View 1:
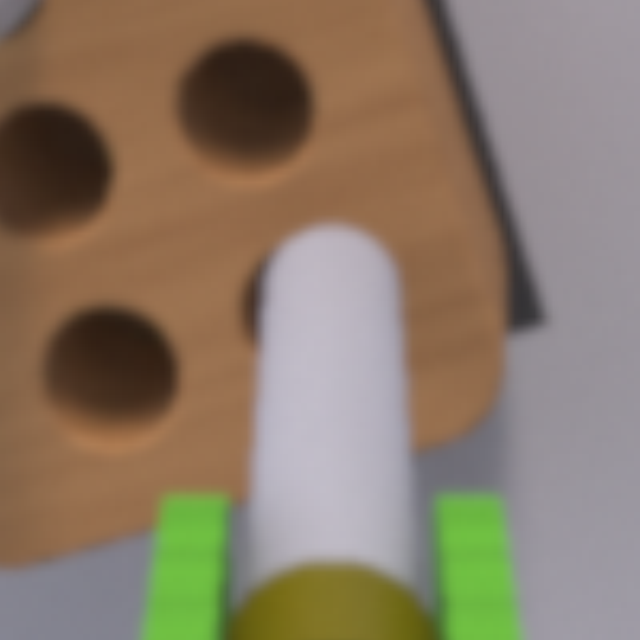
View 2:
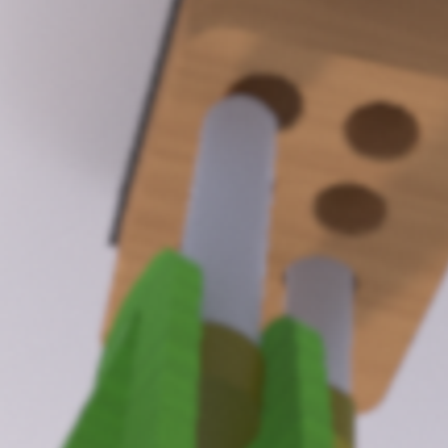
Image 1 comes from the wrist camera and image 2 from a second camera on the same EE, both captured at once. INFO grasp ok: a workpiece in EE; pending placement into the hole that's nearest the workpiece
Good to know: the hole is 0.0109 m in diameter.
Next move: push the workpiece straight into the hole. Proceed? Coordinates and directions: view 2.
No. Swing the workpiece's rear end 10° away from the viewer, pivoting on its tip. Move the workpiece 3 mm to the right and 2 mm toward the viewer. Then push it straight in.
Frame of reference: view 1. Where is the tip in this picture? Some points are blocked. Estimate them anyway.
(332, 283)
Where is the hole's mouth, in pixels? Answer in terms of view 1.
(312, 316)
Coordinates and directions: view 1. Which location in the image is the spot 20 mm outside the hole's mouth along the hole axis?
(285, 422)
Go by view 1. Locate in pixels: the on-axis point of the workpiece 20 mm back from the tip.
(332, 430)
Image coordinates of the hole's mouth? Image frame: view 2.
(265, 104)
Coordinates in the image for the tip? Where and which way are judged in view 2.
(240, 124)
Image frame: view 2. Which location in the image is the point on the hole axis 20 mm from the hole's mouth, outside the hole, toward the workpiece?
(253, 220)
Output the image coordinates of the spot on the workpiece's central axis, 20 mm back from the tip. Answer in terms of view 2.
(227, 222)
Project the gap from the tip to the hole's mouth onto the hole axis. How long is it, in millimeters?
2 mm
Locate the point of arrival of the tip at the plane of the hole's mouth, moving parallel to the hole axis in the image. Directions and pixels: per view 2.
(242, 113)
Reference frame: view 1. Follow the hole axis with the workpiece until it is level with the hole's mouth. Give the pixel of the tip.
(334, 273)
